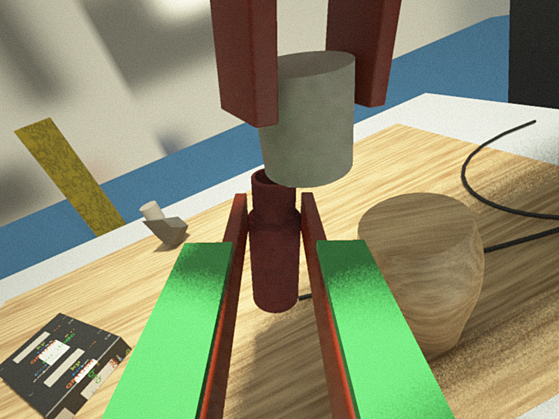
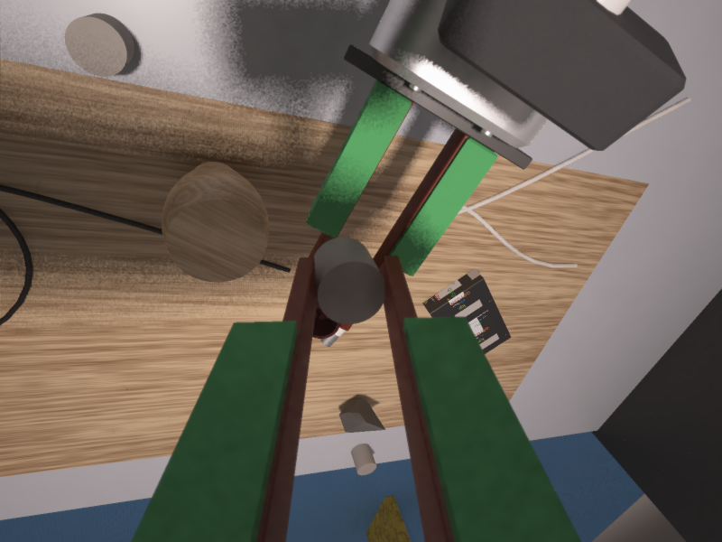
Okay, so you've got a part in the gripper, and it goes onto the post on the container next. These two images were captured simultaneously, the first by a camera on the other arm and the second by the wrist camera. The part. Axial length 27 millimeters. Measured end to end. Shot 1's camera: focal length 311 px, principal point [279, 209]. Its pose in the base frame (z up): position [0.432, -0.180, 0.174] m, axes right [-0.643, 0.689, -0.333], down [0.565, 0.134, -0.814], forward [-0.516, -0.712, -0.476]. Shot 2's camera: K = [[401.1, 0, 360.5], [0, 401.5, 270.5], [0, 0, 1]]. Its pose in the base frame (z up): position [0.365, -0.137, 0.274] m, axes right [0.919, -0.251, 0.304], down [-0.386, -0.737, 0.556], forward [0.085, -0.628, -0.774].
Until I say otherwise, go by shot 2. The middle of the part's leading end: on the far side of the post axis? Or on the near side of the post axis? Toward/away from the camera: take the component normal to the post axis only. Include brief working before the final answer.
Shot 2: leading end at [342, 265], post at [320, 322]
Shot 1: leading end at [308, 164], post at [273, 176]
Let g be the gap along the axis, d the offset away from shot 2's camera, and s the offset to the right in shot 2
s ≈ 8.0 mm
In shot 2 it looks -24.7 mm out along the axis: 0.53 g + 0.85 d - 0.03 s = -24.7
In shot 1 it looks 3.2 mm out along the axis: 0.9 g + 0.4 d - 0.17 s = 3.2
Solving: g = 24.7 mm, d = -44.2 mm
Answer: near side
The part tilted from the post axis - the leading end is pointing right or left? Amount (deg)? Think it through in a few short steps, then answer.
Leading end at [342, 265]
20 mm back along its center line: [349, 285]
If it were straight, that would be at [341, 286]
The difference has a component of 7.6 px right
At about 2.65 px/mm, that's 7.6 / 2.65 = 2.9 mm
Its back end leans asin(2.9 / 20) = 8° that way, so its leading end points left
Answer: 8° left
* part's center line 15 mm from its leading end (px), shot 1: [304, 113]
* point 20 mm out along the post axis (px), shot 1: [273, 132]
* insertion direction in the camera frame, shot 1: [0.00, 0.85, 0.53]
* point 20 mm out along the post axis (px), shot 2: [318, 344]
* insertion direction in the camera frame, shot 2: [-0.04, -0.41, 0.91]
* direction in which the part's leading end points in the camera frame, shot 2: [-0.18, -0.39, 0.90]
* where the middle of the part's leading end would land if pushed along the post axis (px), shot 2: [342, 244]
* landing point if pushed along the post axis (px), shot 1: [304, 233]
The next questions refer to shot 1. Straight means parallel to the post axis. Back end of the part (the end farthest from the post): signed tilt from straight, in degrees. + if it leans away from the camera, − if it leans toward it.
-5°
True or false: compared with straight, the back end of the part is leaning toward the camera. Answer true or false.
true
